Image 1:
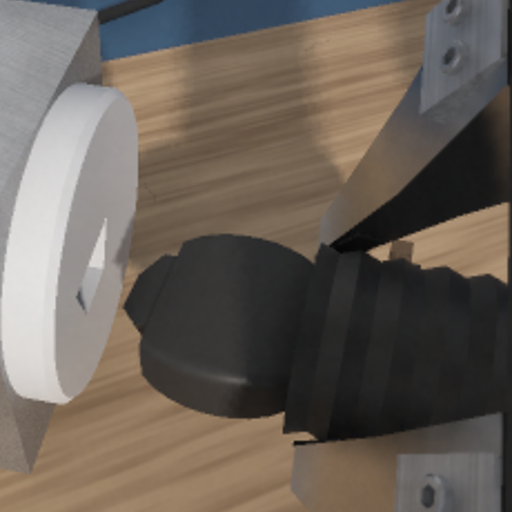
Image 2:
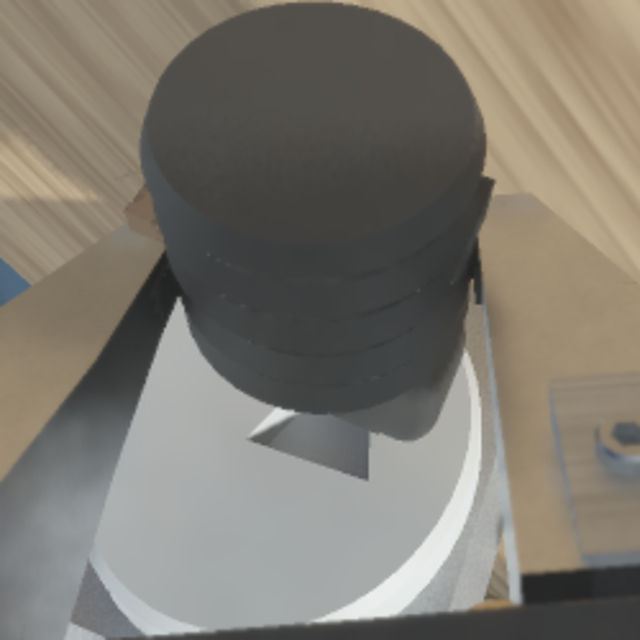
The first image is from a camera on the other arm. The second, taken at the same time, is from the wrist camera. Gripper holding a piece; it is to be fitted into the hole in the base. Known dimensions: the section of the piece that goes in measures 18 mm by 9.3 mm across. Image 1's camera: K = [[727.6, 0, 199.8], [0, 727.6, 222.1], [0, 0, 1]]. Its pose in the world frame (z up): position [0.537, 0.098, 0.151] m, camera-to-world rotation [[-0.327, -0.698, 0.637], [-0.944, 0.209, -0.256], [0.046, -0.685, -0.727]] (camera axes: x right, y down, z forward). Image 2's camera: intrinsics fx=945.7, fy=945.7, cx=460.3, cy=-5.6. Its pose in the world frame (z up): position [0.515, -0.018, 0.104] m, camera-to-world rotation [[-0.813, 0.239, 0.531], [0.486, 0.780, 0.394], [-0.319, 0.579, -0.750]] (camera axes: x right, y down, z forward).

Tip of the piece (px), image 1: (131, 298)
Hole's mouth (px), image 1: (93, 274)
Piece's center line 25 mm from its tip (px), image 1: (255, 325)
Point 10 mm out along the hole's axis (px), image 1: (142, 282)
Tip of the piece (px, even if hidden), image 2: (337, 394)
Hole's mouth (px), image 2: (321, 425)
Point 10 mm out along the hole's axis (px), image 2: (313, 391)
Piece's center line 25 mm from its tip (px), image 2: (331, 313)
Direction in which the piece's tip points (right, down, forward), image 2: [-0.05, 0.73, 0.69]
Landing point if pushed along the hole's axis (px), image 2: (343, 422)
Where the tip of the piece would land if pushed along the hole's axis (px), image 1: (89, 291)
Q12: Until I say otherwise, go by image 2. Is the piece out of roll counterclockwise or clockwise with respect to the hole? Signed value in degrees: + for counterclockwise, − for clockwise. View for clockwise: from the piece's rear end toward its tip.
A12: -2
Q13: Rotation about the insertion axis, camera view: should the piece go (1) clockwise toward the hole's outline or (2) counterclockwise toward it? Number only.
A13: 2
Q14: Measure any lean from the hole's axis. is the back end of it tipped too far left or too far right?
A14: right
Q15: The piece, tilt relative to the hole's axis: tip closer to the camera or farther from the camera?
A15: Farther
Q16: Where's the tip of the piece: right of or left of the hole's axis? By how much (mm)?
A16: 3.5 mm right
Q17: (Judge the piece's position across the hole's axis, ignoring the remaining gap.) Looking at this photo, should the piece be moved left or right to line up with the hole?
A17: It should be moved left.
